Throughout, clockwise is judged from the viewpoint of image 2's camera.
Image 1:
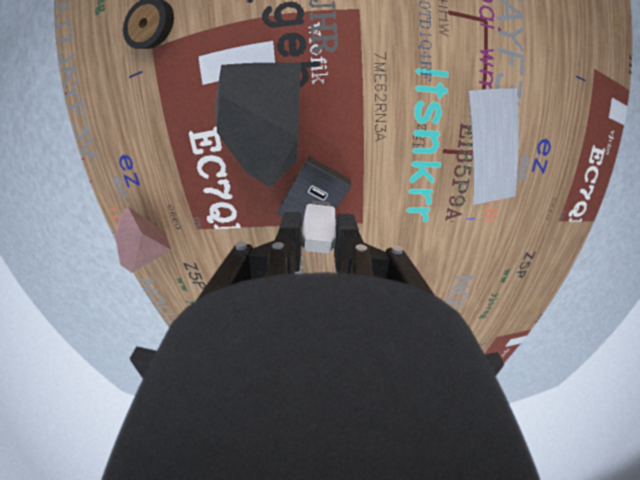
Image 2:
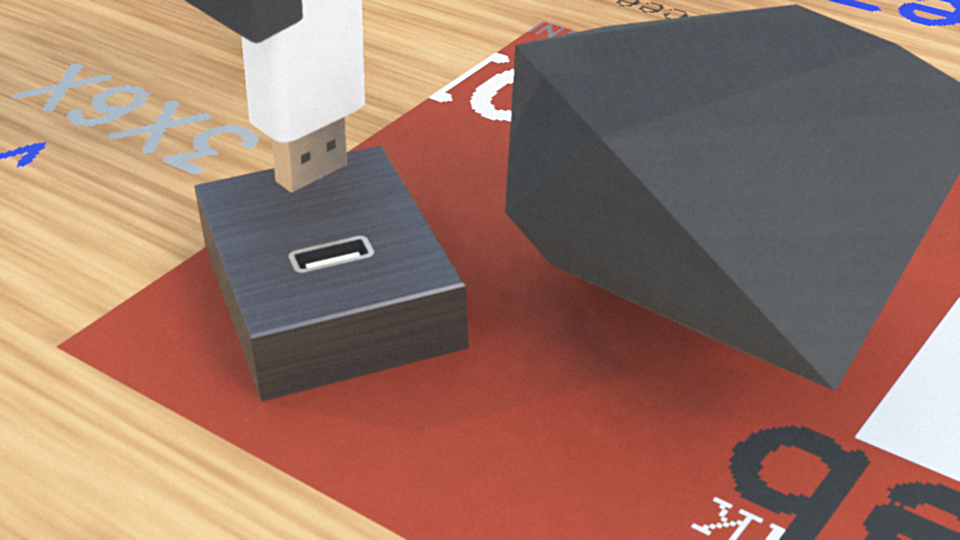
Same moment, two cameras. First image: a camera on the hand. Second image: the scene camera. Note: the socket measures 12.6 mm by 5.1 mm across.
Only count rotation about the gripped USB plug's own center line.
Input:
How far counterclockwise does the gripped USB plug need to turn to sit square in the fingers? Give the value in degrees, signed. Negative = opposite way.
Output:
5
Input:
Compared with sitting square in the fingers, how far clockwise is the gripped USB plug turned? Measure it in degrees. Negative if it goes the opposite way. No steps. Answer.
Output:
5
